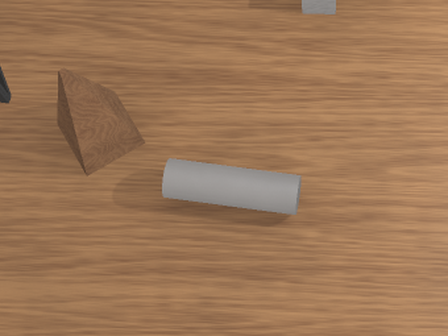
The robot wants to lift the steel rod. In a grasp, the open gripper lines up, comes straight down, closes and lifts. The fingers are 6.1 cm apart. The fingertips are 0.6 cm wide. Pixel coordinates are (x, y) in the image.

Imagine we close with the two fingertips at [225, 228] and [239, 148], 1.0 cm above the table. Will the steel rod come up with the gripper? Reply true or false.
true
